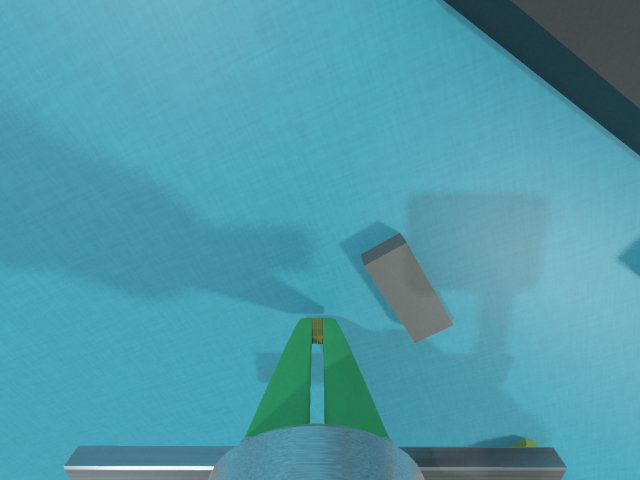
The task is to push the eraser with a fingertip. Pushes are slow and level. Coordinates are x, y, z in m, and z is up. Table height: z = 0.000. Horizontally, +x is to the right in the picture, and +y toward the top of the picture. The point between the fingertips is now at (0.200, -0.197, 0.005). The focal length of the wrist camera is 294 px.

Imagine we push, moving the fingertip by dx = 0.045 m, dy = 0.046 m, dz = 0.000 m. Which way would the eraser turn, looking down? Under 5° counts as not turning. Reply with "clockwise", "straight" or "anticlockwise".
clockwise

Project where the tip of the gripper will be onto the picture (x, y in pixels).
(420, 235)

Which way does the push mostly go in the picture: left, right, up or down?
right

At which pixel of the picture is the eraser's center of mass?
(407, 290)

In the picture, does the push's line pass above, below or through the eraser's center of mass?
Above it

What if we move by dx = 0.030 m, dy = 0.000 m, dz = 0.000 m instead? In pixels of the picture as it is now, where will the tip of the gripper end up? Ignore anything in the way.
(377, 320)

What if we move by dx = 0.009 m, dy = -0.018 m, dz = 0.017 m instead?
(335, 373)

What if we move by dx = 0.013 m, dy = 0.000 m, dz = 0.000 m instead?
(343, 320)

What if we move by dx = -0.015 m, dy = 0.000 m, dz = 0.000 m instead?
(287, 321)

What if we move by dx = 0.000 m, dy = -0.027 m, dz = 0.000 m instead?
(317, 362)
